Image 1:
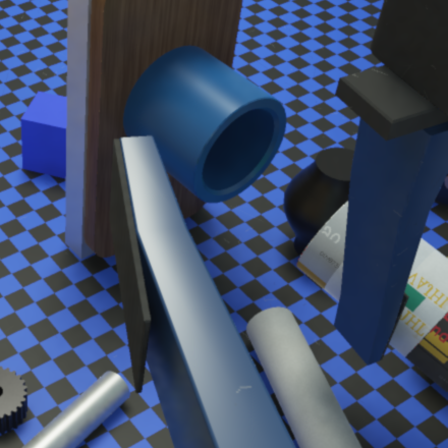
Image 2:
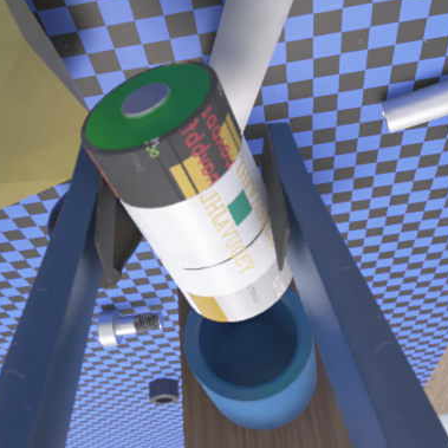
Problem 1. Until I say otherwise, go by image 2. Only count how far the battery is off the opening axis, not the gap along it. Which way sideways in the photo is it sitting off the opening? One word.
right
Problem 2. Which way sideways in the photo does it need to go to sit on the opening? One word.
left
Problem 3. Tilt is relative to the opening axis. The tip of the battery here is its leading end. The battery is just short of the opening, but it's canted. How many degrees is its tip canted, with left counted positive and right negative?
-7°
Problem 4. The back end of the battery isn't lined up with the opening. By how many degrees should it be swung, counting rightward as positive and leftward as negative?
+7°
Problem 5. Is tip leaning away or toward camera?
toward
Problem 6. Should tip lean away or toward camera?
away
